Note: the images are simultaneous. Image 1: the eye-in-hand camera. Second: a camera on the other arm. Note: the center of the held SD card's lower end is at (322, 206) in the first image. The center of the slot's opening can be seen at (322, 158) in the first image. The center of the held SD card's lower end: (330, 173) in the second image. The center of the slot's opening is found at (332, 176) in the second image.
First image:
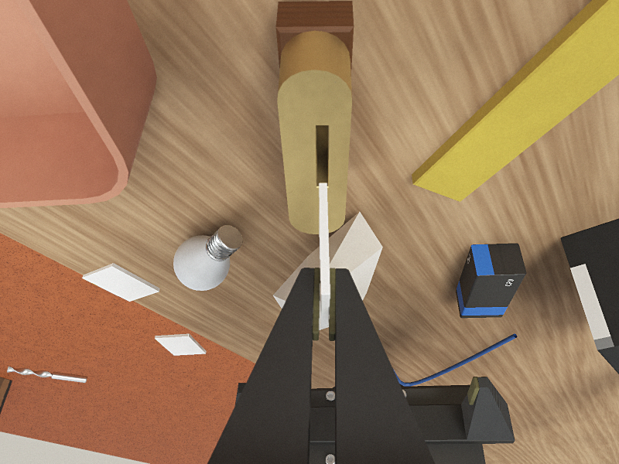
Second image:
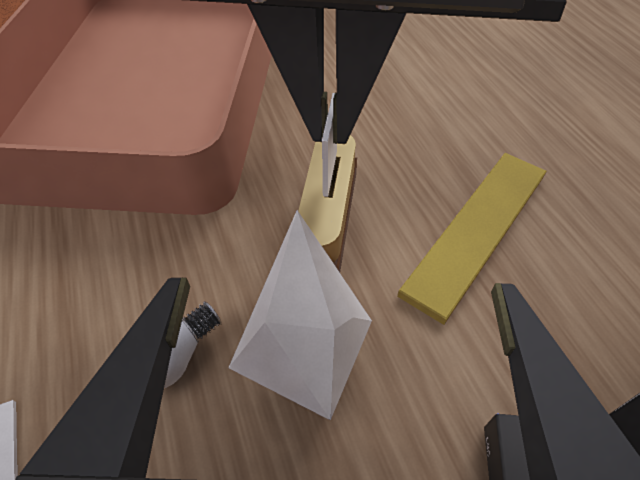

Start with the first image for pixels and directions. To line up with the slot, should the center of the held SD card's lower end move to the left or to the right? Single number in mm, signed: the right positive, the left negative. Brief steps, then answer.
Leading end at (322, 206), slot at (322, 158)
Gap along the axis ≈ 10.5 mm
Pushed straight in, it lands at (322, 178)
Its miss has a component of 0.5 px to the right
Scale that way ≈ 3.41 px/mm
Offset = 0.5 / 3.41 = 0.1 mm
=> -0.1

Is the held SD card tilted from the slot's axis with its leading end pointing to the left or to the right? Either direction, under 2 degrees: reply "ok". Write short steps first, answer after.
Leading end at (322, 206)
30 mm back along its center line: (324, 304)
If it were straight, that would be at (322, 300)
The difference has a component of 2.4 px to the right
At about 3.9 px/mm, that's 2.4 / 3.9 = 0.6 mm
Its tail end leans asin(0.6 / 30) = 1° that way, so its leading end points to the left
=> ok

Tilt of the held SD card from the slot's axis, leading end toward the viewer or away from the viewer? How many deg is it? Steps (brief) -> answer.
If it were straight, the held SD card would be seen about 53° from end-on
It's seen about 58° from end-on
Its tail end leans 58 - 53 = 5° away from the viewer, so its leading end points toward the viewer
=> 5 degrees toward

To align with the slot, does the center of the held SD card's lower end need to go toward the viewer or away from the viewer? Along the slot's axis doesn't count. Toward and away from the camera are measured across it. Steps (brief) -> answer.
The first image: leading end at (322, 206), slot at (322, 158)
The second image: leading end at (330, 173), slot at (332, 176)
Let g be the gap along the axis, d the offset away from the first image's camera, and s the offset to the right in the first image
s ≈ 0.2 mm
In the first image it looks 13.7 mm out along the axis: 0.73 g + 0.68 d = 13.7
In the second image it looks 1.1 mm out along the axis: 0.7 g - 0.71 d - 0.11 s = 1.1
Solving: g = 10.6 mm, d = 8.8 mm
=> Toward
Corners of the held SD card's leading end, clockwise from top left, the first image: (319, 182), (326, 182), (325, 226), (319, 227)
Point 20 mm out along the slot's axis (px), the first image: (322, 214)
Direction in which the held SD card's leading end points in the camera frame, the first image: [-0.01, -0.87, 0.49]
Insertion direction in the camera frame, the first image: [0.02, -0.82, 0.57]
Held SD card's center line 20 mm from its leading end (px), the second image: (330, 139)
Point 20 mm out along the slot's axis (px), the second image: (332, 141)
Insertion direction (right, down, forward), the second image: [0.01, 0.59, 0.81]
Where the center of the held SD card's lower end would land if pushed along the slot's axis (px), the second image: (330, 190)

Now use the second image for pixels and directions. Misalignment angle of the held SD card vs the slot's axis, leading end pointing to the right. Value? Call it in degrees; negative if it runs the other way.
0
